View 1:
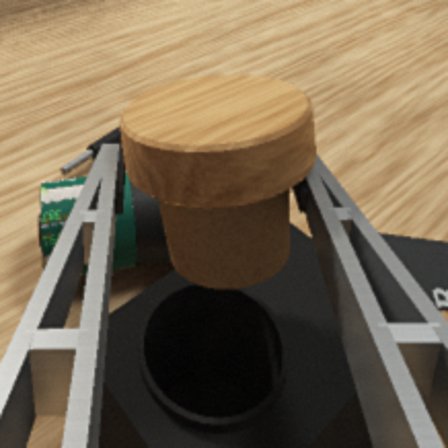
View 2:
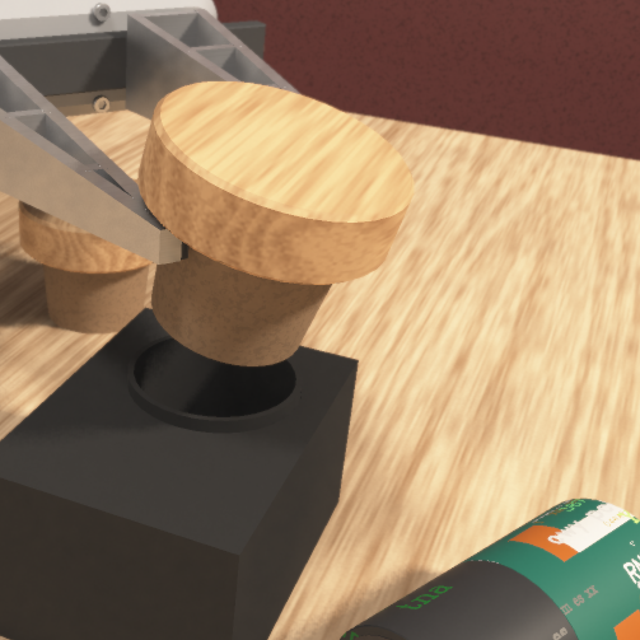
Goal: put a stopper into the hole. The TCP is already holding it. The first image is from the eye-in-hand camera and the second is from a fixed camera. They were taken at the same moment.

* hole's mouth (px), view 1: [212, 342]
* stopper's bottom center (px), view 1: [229, 248]
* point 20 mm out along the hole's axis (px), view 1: [215, 282]
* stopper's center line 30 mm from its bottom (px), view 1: [217, 135]
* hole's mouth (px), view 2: [214, 372]
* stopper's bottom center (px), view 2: [226, 315]
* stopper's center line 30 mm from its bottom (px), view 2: [272, 182]
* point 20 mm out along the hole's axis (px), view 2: [220, 287]
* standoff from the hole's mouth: 19.6 mm
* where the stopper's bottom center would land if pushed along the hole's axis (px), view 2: [220, 401]
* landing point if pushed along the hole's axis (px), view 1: [226, 305]

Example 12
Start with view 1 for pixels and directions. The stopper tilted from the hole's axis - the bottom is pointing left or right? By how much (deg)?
right, 8 degrees

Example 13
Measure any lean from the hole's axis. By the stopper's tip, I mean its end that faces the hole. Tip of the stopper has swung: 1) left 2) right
2

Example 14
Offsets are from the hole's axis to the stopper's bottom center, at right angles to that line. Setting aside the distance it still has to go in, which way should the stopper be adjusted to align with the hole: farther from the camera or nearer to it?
Nearer

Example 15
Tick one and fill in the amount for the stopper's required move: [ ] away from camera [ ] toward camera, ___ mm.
Toward camera, 10.9 mm

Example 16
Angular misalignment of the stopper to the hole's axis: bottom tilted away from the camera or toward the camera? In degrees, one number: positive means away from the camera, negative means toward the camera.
-12

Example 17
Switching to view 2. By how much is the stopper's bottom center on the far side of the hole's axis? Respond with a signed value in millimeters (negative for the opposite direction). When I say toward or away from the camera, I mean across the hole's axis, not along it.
-11.2

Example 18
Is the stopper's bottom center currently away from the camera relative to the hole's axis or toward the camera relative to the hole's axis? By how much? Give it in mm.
toward, 11.2 mm

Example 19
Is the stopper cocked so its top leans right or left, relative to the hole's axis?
right
